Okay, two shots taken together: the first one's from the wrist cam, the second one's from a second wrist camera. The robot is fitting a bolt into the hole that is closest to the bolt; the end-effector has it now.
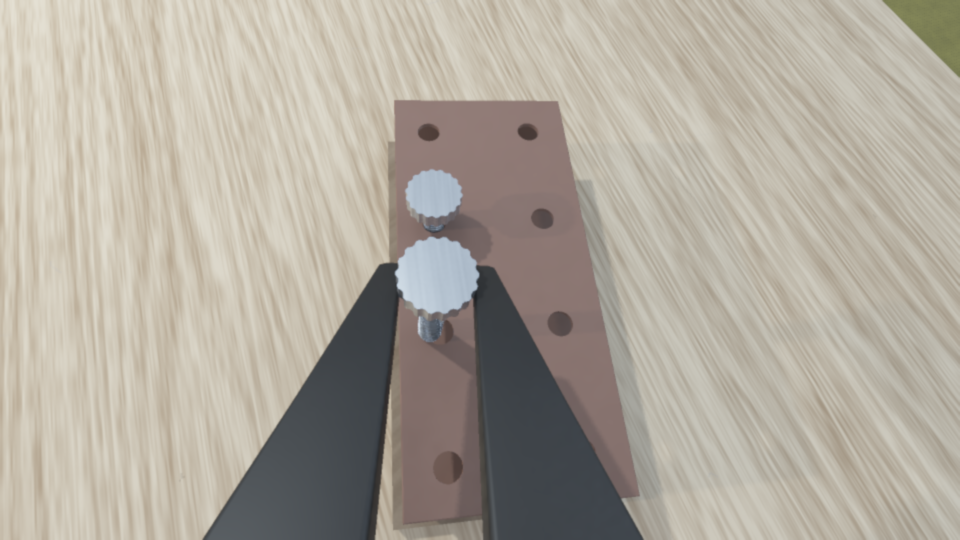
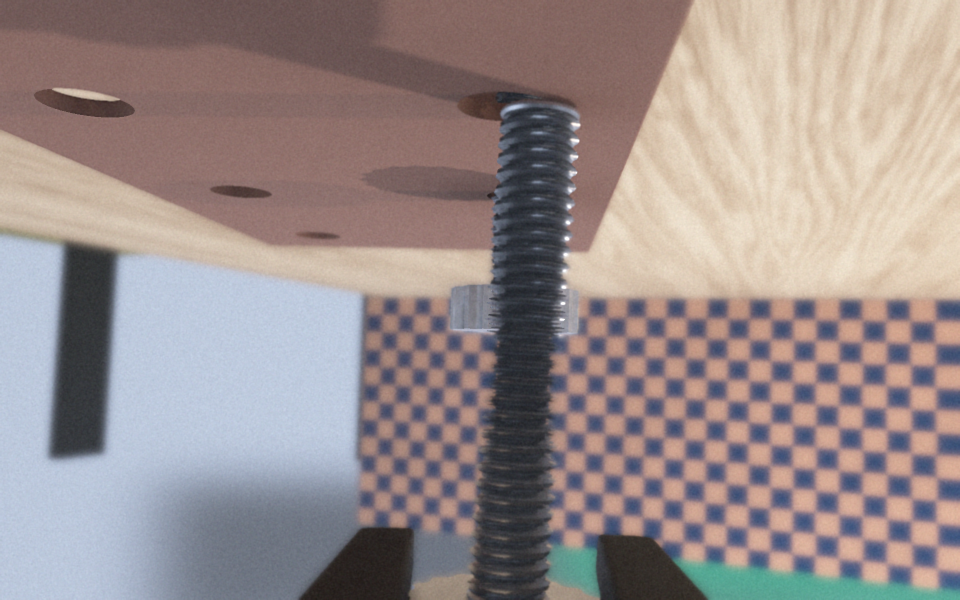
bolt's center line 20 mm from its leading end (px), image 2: [526, 315]
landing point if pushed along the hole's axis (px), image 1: [430, 331]
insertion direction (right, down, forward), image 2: [0.03, -1.00, 0.08]
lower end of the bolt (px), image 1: [430, 331]
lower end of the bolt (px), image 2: [540, 111]
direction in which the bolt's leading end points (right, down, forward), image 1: [-0.14, 0.38, 0.91]
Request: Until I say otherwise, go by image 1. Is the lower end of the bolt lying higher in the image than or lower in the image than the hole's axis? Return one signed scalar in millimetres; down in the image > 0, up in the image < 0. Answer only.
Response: +0.1
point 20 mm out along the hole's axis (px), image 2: [497, 311]
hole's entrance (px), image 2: [504, 107]
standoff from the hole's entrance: 0.3 mm
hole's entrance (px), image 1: [440, 331]
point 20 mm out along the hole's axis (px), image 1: [441, 314]
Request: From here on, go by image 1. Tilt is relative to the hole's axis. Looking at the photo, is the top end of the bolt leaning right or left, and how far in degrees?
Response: Right, 2°
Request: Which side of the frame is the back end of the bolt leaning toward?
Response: Right
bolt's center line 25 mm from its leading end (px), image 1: [432, 309]
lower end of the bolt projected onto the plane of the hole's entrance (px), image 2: [540, 108]
